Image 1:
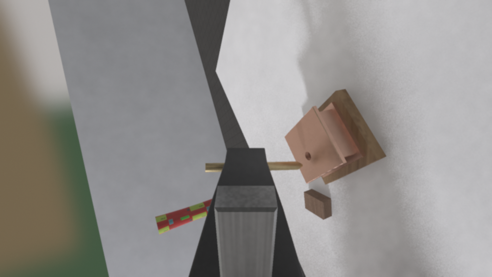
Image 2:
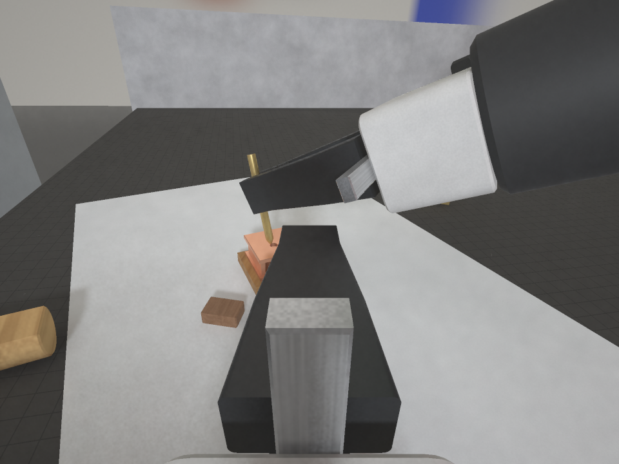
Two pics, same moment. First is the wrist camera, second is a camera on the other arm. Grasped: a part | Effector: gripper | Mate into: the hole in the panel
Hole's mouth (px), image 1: (307, 156)
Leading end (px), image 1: (302, 165)
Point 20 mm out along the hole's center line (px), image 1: (282, 164)
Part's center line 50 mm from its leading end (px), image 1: (224, 167)
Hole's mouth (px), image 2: (273, 245)
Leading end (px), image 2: (270, 243)
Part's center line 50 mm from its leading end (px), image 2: (255, 172)
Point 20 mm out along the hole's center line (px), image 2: (273, 220)
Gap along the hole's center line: 4.7 mm
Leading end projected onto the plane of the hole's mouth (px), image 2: (270, 248)
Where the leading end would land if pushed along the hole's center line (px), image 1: (307, 163)
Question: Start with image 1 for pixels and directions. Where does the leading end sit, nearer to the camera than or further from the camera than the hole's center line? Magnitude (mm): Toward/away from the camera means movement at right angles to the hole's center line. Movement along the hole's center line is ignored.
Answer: Further, 2.9 mm
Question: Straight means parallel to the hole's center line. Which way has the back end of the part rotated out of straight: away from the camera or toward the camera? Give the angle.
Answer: Away from the camera, 8°
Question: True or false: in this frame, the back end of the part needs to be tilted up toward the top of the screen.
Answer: False
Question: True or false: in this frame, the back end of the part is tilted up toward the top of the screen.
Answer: True
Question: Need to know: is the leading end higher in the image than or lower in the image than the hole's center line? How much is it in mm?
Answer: Lower, 4.6 mm
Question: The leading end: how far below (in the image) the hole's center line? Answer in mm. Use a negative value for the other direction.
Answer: 4.6
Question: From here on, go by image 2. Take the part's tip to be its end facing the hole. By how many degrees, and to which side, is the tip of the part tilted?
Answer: 10° to the right
